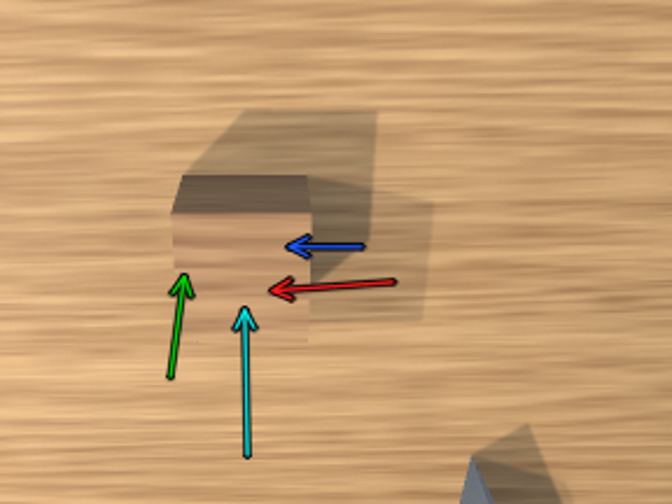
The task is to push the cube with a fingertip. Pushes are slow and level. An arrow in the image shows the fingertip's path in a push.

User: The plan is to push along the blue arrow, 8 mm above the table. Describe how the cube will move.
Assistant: It slides along with almost no turn.
